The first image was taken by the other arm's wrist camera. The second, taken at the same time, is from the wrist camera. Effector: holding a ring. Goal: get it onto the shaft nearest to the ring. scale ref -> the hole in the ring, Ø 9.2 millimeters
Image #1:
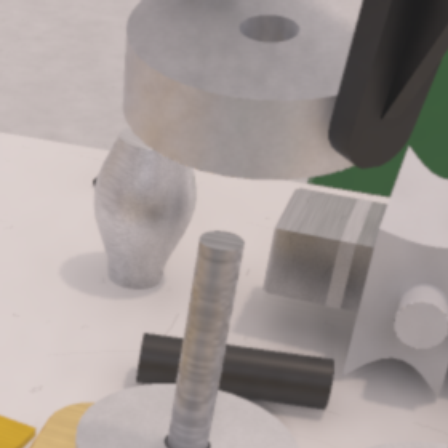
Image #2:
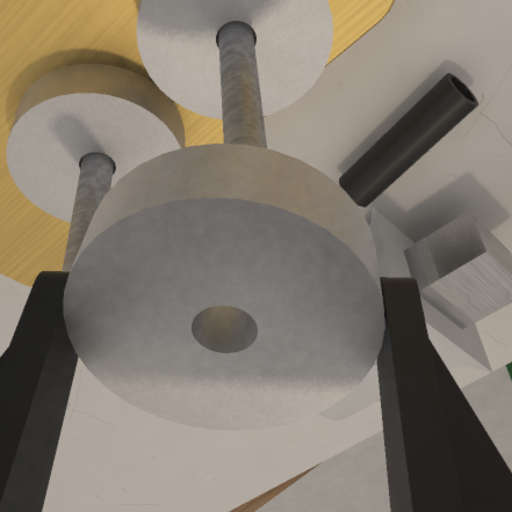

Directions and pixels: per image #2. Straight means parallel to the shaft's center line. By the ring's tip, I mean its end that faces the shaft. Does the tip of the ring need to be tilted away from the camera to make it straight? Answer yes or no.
no
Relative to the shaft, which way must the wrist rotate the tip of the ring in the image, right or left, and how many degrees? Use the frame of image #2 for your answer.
Left, 6 degrees
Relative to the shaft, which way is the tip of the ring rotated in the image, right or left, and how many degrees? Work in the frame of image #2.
Right, 6 degrees
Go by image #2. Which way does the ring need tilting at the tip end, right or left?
Left
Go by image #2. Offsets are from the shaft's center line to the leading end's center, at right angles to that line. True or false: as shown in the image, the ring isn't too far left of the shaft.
False
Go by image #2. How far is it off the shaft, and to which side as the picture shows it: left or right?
3.6 mm to the left
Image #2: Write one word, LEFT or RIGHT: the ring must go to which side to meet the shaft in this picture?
RIGHT
